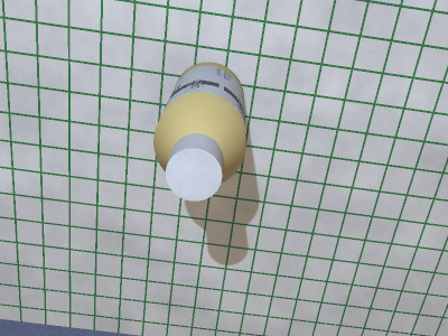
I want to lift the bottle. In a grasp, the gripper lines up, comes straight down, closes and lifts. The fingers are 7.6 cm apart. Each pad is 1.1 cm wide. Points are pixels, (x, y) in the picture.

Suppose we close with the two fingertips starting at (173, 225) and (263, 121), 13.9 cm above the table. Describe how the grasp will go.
It's held firmly, and lifts cleanly.
